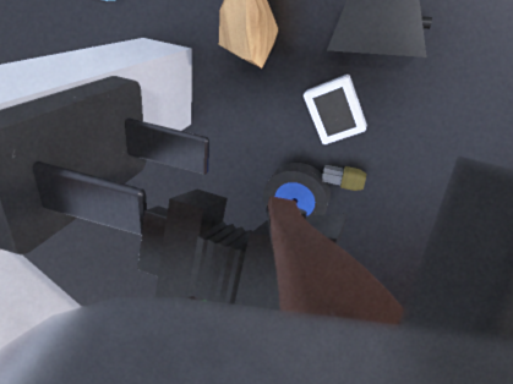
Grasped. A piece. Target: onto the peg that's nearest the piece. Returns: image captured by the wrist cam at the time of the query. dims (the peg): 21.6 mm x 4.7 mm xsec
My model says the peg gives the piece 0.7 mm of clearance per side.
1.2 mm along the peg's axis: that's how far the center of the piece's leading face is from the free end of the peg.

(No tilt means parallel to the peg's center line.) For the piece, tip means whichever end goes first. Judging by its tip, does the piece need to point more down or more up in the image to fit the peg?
down
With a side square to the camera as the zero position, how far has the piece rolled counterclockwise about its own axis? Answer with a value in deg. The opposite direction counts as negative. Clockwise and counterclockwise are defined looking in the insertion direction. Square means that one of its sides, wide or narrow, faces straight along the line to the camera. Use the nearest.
28
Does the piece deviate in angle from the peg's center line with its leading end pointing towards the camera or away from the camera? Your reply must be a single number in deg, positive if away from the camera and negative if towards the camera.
4
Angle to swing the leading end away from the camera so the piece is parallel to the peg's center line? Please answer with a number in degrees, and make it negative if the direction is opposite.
-4
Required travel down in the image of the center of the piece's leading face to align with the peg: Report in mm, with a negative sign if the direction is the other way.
-9
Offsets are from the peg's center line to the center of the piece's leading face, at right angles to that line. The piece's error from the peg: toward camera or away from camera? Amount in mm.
Away from camera, 6 mm.
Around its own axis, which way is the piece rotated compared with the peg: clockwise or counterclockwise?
clockwise
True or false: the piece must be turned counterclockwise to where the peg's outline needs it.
True
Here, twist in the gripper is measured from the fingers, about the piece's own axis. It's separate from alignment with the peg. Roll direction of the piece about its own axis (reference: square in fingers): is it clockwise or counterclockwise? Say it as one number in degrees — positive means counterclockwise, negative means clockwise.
0
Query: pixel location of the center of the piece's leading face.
[147, 237]
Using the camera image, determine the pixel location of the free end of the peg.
[145, 213]
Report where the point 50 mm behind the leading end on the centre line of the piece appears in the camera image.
[263, 276]
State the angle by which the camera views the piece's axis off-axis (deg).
60 degrees
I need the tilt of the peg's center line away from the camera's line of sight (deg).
63 degrees
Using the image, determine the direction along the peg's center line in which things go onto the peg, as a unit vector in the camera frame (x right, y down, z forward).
[-0.96, -0.25, 0.10]
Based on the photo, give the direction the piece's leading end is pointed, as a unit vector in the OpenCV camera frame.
[-0.95, -0.28, 0.17]
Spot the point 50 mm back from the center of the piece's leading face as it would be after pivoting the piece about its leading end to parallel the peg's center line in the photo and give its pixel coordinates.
[266, 270]
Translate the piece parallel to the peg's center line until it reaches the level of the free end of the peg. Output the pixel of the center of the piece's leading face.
[144, 236]
